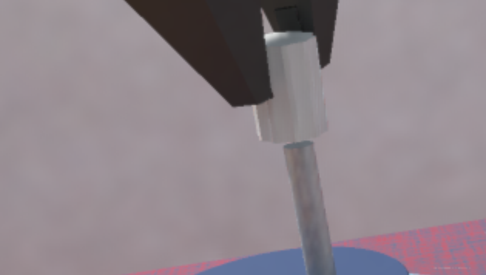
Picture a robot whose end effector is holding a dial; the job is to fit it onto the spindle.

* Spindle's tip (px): [298, 144]
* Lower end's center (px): [293, 132]
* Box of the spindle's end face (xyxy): [282, 140, 313, 148]
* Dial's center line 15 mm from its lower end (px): [283, 71]
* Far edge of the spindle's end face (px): [297, 141]
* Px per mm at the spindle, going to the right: 4.2
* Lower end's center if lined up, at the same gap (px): [296, 132]
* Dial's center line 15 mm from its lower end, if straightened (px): [281, 70]
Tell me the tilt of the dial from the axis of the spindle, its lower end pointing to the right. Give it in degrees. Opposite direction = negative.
-1
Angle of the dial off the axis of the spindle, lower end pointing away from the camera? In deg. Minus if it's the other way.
5
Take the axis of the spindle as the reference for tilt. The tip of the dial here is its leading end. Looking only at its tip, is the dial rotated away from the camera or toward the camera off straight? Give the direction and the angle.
Away from the camera, 5°
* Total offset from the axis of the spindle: 1.3 mm
